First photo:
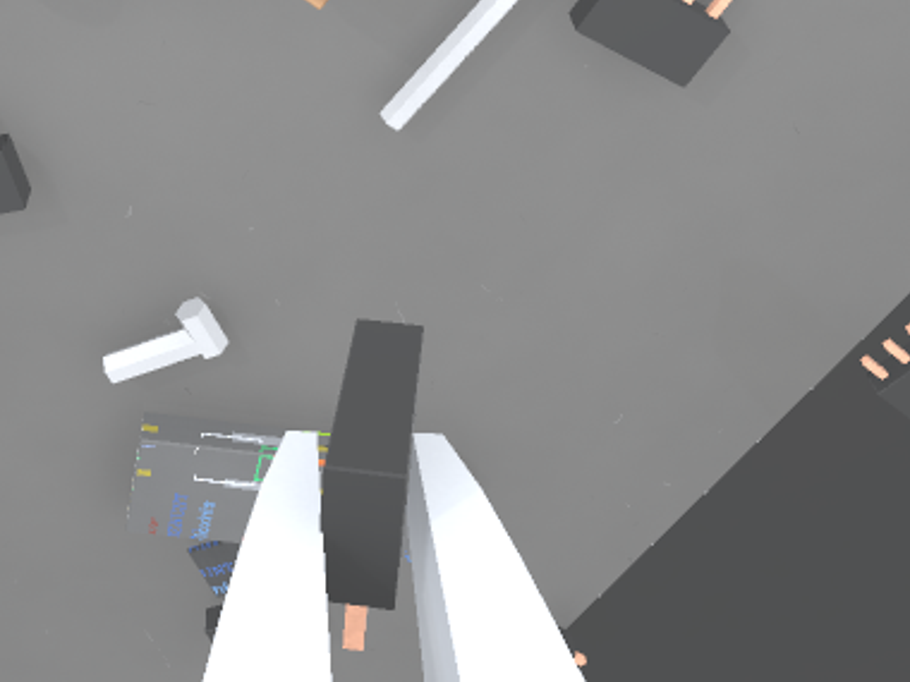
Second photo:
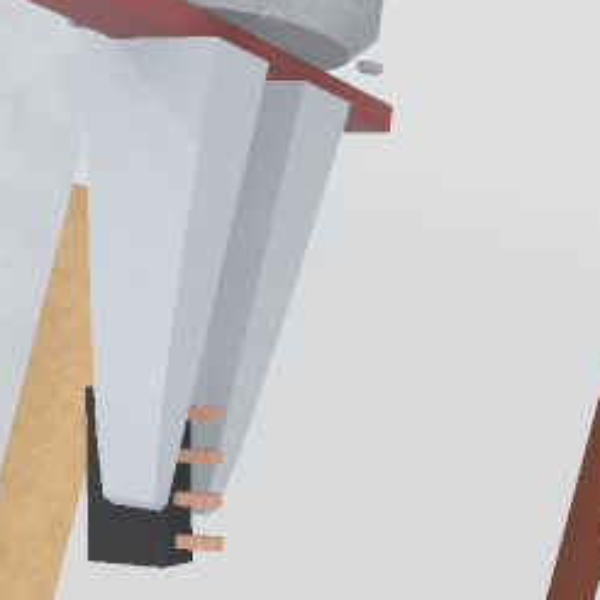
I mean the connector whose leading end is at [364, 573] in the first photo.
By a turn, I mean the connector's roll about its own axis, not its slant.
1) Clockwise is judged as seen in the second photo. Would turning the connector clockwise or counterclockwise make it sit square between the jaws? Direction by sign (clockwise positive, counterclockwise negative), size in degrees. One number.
10

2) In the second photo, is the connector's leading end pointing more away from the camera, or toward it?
Toward

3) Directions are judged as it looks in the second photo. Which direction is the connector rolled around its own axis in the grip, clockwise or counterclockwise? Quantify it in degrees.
10 deg counterclockwise

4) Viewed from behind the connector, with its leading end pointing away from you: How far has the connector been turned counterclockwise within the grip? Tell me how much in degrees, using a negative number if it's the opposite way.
-10

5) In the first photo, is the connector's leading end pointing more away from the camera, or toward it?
Away

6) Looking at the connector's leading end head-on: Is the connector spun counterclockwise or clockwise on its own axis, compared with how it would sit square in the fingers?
Counterclockwise
